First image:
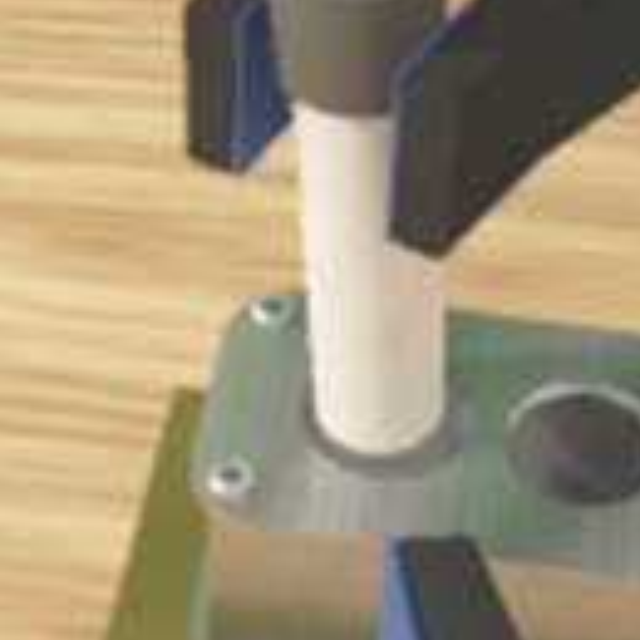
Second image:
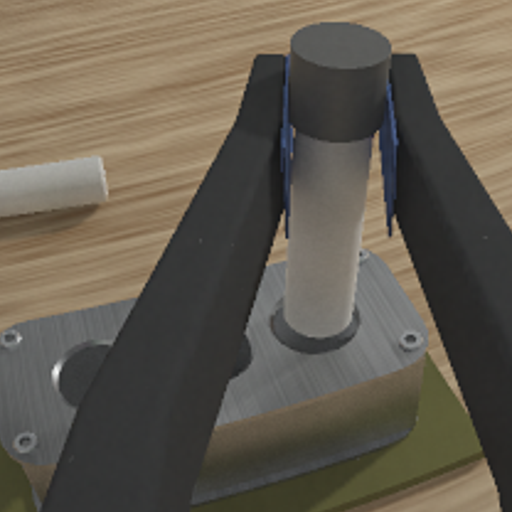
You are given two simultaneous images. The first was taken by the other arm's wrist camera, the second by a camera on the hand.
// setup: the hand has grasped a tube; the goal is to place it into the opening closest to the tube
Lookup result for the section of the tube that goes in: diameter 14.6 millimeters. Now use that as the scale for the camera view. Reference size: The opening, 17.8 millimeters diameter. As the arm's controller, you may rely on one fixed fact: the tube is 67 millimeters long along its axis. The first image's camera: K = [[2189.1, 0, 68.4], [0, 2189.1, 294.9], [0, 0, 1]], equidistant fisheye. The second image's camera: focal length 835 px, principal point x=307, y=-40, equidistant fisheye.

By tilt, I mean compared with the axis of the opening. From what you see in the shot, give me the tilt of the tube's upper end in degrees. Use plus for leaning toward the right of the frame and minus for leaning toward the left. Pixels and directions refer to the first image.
-5°
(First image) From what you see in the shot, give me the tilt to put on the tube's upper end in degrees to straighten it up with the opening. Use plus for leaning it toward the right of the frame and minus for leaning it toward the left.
5°
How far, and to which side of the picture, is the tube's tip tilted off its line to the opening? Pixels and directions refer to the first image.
5° to the right
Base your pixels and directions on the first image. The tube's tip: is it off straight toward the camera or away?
Away, by 2°.
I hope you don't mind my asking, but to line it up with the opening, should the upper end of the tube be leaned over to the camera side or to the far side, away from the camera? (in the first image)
Far side
